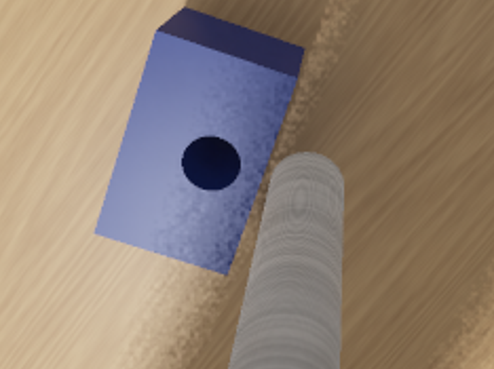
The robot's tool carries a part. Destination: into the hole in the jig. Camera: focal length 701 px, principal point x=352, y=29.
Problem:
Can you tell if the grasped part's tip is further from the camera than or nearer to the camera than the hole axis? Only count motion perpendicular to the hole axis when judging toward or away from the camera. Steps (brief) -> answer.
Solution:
Tip at x=307, y=185, hole at x=211, y=163
Gap along the axis ≈ 44.8 mm
Pushed straight in, it lands at x=316, y=114
Its miss has a component of 78.1 px nearer to the camera
Scale that way ≈ 3.39 px/mm
Offset = 78.1 / 3.39 = 23.0 mm
Answer: Nearer

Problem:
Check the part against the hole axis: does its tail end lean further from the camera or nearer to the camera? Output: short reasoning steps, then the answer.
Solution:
Tip at x=307, y=185
30 mm back along its center line: x=296, y=274
If it were straight, that would be at x=296, y=262
The difference has a component of 11.6 px further from the camera
At about 5.3 px/mm, that's 11.6 / 5.3 = 2.2 mm
Its tail end leans asin(2.2 / 30) = 4° that way, so its tip points nearer to the camera
Answer: Further
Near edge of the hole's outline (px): x=219, y=137
